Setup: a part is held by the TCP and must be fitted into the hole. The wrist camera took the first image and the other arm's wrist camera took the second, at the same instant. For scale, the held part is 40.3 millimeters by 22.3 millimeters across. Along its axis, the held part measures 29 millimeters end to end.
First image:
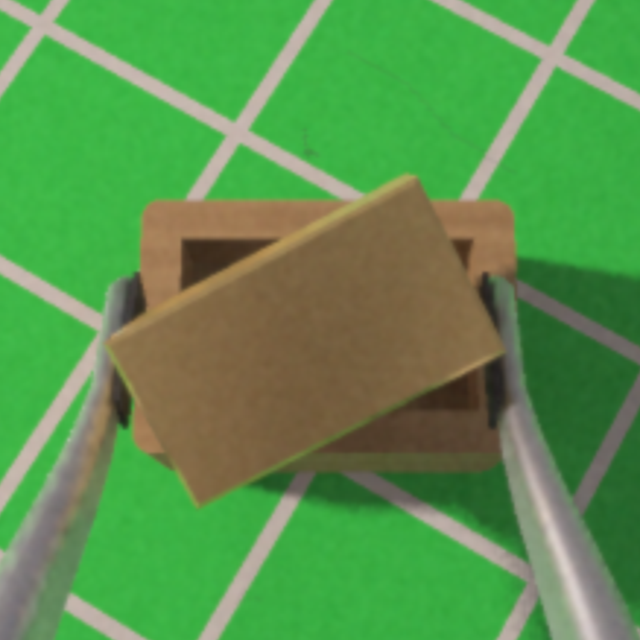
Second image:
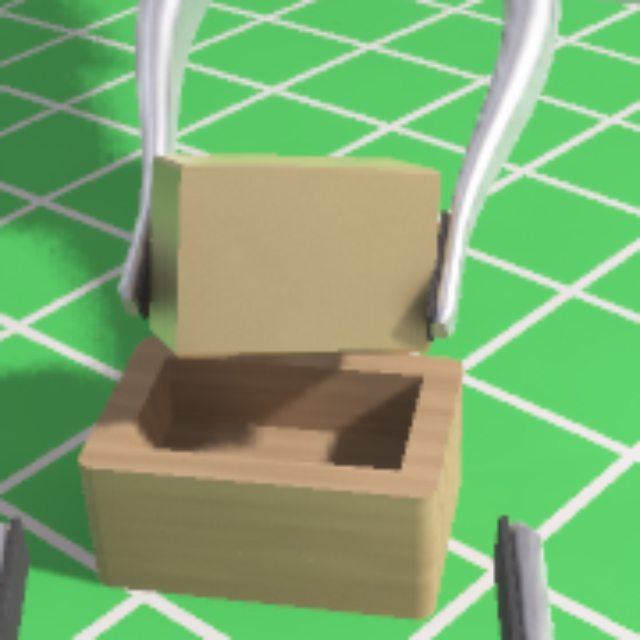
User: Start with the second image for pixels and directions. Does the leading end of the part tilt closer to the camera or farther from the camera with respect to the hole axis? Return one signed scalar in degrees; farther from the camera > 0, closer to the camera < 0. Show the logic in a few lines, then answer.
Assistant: If it were straight, the part would be seen about 58° from end-on
It's seen about 79° from end-on
Its back end leans 79 - 58 = 21° farther from the camera, so its leading end points closer to the camera
Answer: -21

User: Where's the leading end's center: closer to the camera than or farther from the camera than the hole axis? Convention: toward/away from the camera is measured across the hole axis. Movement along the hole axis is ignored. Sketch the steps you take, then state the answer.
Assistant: The second image: leading end at (286, 341), hole at (276, 409)
The first image: leading end at (313, 314), hole at (327, 323)
Let g be the gap along the axis, d the offset away from the second image's camera, and s the offset to the right in the second image
s ≈ 2.2 mm
In the second image it looks 10.7 mm out along the axis: 0.82 g + 0.57 d = 10.7
In the first image it looks 1.4 mm out along the axis: 0.24 g - 0.96 d - 0.18 s = 1.4
Solving: g = 12.2 mm, d = 1.2 mm
Answer: farther

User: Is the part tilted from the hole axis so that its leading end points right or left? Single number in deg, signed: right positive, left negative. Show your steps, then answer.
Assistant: Leading end at (286, 341)
20 mm back along its center line: (291, 216)
If it were straight, that would be at (280, 230)
The difference has a component of 12.4 px right
At about 6.53 px/mm, that's 12.4 / 6.53 = 1.9 mm
Its back end leans asin(1.9 / 20) = 5° that way, so its leading end points left
Answer: -5

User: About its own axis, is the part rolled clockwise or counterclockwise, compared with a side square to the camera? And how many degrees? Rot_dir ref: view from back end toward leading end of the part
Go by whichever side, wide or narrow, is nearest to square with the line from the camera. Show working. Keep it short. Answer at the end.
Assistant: Across its leading end, its midline runs from (165, 344) to (402, 340)
Square to the camera, that would run from (163, 337) to (409, 346)
So it's rolled about 16° counterclockwise
Answer: counterclockwise, 16°

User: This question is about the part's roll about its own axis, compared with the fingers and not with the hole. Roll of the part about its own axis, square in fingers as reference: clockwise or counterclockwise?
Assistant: counterclockwise

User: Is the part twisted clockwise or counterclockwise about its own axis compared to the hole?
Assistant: counterclockwise
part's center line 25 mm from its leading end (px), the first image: (305, 342)
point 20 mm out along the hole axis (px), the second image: (270, 304)
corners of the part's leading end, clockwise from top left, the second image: (153, 331), (381, 328), (425, 353), (179, 357)
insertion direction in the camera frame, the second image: [0.04, 0.74, 0.67]
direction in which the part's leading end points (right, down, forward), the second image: [-0.04, 0.93, 0.36]
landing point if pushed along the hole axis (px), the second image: (290, 405)
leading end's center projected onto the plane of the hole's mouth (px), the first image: (315, 334)

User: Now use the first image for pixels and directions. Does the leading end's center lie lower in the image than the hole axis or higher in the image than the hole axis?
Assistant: lower

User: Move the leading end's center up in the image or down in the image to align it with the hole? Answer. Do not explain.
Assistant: up
